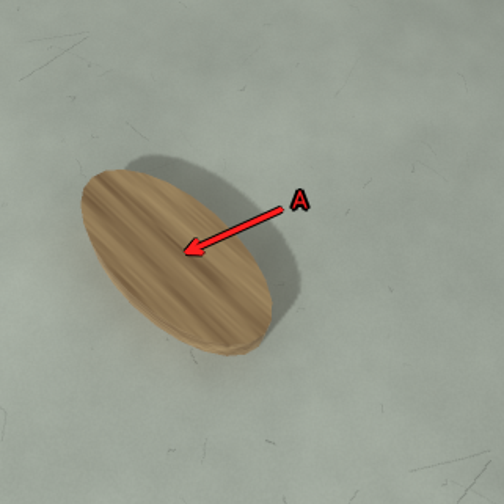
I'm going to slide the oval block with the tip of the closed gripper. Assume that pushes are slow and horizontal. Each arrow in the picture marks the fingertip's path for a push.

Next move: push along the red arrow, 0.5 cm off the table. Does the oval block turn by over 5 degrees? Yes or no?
No
